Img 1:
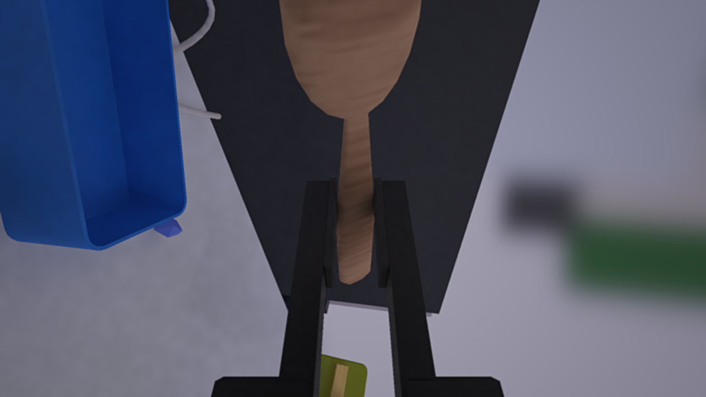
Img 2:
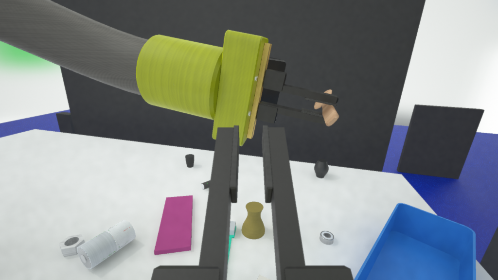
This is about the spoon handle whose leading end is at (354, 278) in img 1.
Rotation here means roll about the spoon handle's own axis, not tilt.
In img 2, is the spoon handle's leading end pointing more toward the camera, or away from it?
toward
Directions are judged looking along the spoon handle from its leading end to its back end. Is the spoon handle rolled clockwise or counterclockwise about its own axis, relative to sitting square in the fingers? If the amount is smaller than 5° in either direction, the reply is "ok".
clockwise
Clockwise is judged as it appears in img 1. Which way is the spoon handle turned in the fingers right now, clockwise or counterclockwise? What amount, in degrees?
counterclockwise, 27.3°
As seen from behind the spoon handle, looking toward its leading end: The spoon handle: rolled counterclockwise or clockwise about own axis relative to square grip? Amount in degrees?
counterclockwise, 27.3°
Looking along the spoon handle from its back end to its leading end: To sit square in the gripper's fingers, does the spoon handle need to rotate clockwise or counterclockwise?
clockwise
